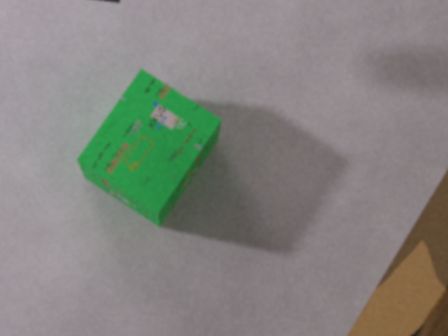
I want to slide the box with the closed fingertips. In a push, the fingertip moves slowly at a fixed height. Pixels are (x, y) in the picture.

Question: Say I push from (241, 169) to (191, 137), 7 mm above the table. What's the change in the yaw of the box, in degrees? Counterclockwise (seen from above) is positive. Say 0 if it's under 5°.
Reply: 29
